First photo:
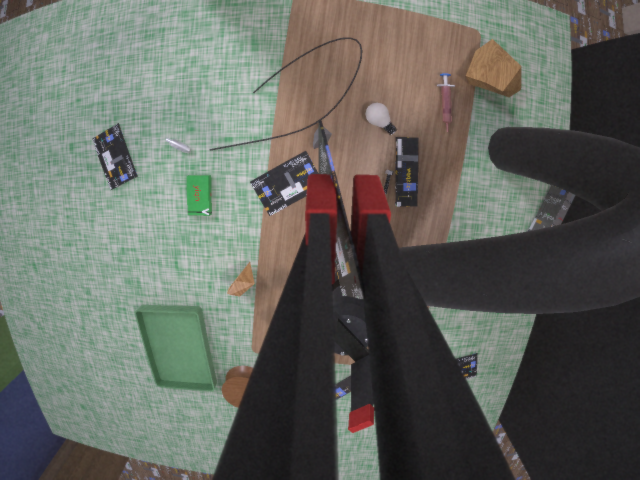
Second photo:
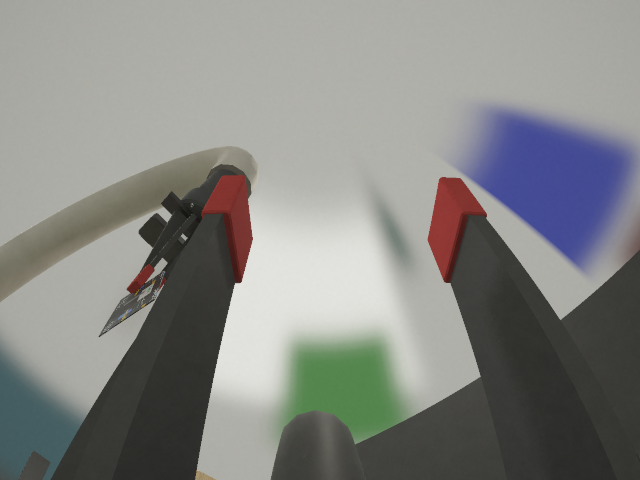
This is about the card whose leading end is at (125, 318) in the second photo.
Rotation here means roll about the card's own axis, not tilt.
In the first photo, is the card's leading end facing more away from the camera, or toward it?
Away
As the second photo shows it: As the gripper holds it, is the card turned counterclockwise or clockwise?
Clockwise
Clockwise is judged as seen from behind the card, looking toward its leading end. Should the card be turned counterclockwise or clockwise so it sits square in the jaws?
Clockwise
